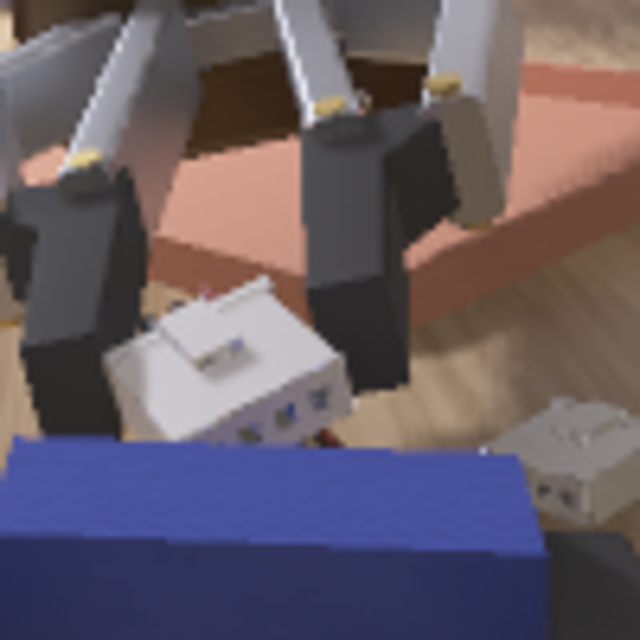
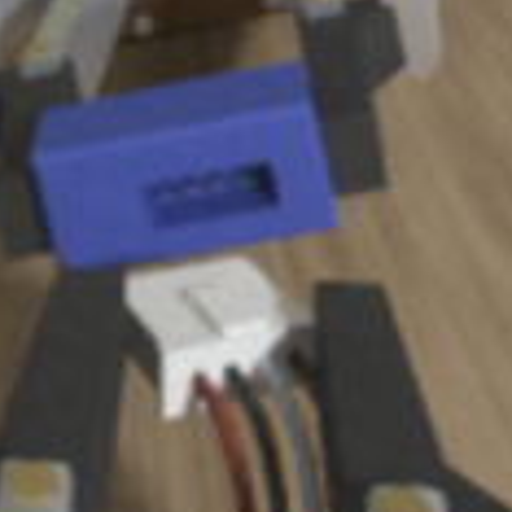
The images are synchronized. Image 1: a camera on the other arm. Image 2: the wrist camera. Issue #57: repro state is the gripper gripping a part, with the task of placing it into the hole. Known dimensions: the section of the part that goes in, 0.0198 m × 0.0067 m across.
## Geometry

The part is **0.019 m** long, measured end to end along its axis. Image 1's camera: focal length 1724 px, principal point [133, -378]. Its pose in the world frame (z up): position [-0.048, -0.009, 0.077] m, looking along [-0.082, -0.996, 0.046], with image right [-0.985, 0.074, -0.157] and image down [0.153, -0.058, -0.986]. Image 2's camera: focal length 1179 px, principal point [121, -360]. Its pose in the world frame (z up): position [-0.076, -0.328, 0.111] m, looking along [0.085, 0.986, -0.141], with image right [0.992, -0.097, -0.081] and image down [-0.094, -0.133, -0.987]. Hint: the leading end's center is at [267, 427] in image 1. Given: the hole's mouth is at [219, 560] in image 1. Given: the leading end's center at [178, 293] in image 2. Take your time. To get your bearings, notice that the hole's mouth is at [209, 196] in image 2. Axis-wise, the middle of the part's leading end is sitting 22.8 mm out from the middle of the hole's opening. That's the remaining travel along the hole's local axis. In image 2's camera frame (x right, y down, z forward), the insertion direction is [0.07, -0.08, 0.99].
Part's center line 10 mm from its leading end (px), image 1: [224, 382]
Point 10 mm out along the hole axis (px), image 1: [221, 498]
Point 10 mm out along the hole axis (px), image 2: [210, 234]
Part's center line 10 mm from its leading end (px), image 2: [212, 330]
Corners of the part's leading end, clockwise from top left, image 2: [109, 280], [244, 255], [244, 305], [108, 333]
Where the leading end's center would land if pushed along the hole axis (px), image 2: [181, 199]
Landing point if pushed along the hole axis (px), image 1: [268, 557]
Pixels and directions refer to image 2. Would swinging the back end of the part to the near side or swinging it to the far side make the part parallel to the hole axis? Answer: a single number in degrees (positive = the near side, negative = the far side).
-8
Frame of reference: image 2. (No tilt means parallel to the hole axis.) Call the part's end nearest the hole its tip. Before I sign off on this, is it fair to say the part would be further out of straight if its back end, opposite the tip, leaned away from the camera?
No
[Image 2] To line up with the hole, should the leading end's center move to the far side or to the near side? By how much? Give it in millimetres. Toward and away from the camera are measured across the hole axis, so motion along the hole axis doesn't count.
0.7 mm to the near side
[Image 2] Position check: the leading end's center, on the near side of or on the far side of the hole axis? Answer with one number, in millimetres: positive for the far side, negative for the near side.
0.7
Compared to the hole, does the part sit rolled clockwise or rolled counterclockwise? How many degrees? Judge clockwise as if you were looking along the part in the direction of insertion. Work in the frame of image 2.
15° clockwise
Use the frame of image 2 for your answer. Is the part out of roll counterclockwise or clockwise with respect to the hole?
Clockwise
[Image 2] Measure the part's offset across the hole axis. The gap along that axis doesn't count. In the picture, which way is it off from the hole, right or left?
left
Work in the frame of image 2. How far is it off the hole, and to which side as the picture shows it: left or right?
4.3 mm to the left
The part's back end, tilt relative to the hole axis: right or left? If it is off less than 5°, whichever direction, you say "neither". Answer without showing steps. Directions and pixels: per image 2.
Right
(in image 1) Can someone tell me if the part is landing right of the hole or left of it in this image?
It's landing right of it.
